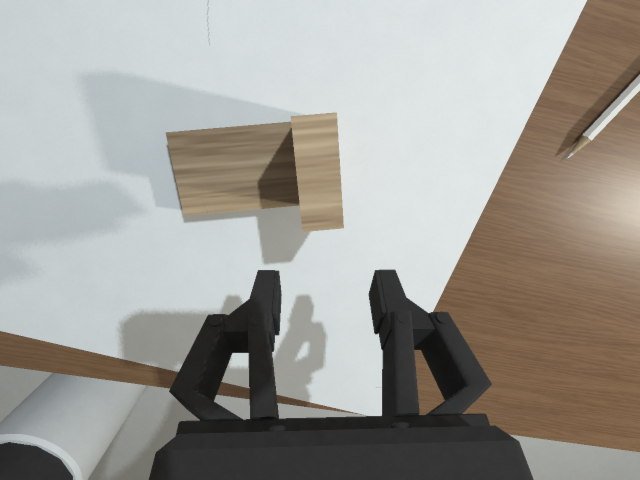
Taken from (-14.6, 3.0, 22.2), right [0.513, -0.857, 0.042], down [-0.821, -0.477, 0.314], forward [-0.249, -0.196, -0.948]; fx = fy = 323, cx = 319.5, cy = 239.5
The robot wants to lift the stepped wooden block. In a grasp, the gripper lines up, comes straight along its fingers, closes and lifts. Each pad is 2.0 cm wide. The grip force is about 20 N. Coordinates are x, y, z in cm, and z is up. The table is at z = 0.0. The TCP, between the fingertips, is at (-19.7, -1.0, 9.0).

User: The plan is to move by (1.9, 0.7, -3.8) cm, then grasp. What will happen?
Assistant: It's held firmly, and lifts cleanly.

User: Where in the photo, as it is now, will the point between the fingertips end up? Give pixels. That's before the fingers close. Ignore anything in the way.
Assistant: (329, 218)

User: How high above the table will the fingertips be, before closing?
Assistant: 5.2 cm

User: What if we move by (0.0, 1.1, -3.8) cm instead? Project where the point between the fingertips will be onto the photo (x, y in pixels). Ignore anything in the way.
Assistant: (305, 243)

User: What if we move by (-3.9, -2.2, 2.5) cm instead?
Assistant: (327, 403)
